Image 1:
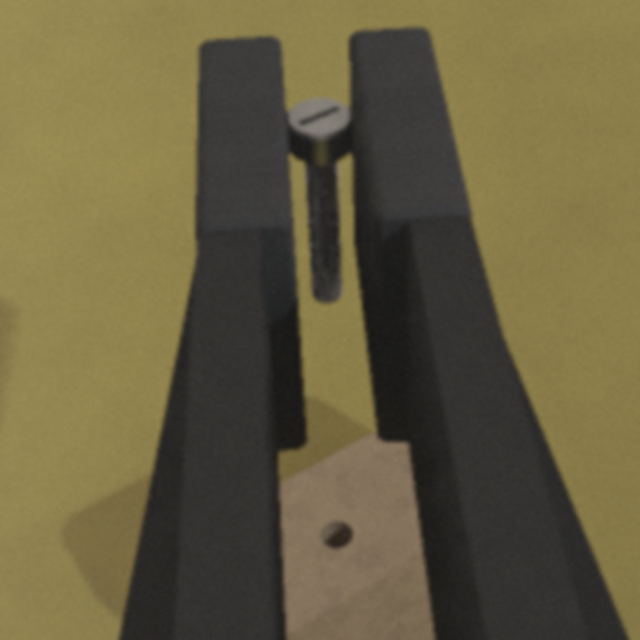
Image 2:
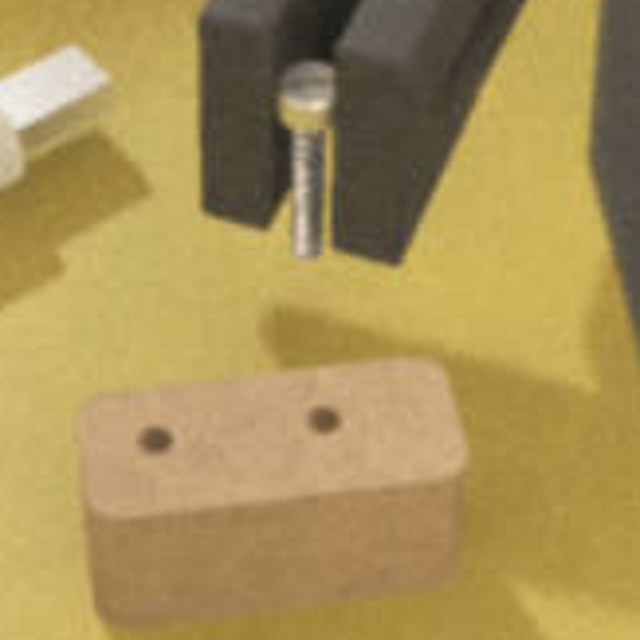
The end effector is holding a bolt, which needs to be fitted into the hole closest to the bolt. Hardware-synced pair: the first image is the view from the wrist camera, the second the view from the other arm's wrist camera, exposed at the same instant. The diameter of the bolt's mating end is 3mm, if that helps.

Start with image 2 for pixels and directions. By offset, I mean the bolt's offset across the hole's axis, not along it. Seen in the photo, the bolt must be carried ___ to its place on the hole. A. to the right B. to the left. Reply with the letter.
A

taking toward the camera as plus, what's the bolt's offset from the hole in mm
+4.9 mm

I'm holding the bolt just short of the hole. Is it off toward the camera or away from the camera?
It's off toward the camera.

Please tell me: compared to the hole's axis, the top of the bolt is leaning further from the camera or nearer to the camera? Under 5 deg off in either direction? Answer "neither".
neither
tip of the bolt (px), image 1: (327, 294)
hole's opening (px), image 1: (337, 534)
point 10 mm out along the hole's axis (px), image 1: (334, 473)
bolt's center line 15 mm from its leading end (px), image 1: (321, 167)
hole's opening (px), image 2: (323, 420)
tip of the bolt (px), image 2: (307, 249)
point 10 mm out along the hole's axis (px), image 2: (325, 353)
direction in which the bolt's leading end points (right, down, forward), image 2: [0.00, 0.74, 0.67]
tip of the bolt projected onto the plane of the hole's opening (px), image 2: (302, 458)
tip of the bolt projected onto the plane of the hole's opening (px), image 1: (336, 493)
